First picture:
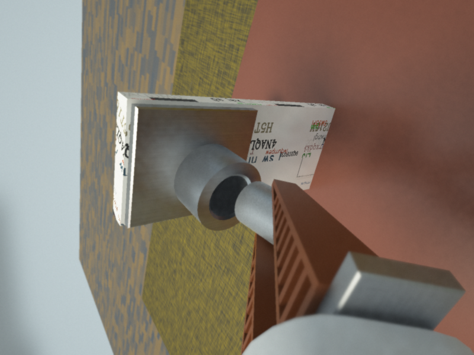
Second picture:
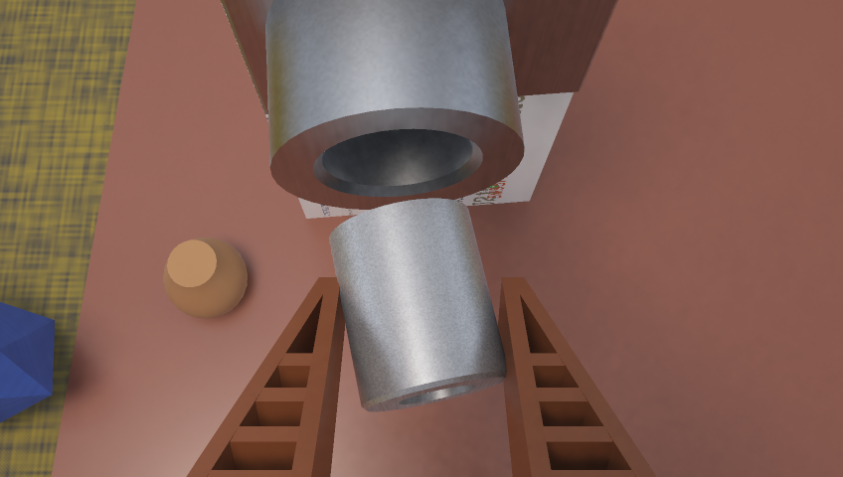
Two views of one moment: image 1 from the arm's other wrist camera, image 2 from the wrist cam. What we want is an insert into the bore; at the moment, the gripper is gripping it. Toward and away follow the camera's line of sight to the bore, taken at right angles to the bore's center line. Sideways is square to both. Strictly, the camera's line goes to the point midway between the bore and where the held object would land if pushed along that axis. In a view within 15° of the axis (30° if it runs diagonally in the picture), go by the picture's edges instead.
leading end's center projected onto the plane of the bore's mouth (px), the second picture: (396, 187)
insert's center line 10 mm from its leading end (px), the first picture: (265, 210)
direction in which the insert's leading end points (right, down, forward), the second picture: [-0.21, -0.93, 0.29]
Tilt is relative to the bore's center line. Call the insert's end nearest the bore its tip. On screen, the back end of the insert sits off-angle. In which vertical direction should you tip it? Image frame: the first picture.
Down
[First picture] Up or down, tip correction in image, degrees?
Up 6°
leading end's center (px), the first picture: (253, 202)
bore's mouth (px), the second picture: (398, 166)
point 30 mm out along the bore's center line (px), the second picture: (414, 347)
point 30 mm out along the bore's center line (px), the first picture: (268, 228)
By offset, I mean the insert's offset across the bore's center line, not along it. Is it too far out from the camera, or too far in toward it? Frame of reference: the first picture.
Too far out from the camera, 7.9 mm.
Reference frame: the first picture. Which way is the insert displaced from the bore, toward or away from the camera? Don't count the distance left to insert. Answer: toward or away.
away
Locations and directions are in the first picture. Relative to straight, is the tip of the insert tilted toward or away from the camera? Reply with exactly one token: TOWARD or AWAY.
AWAY
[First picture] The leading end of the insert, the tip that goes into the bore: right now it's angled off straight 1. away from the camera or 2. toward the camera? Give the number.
1
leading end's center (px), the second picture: (399, 226)
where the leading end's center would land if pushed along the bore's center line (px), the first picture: (244, 196)
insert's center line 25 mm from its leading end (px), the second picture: (430, 368)
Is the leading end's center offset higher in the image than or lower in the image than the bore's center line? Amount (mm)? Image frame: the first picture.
higher, 5.3 mm
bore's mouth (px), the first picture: (231, 197)
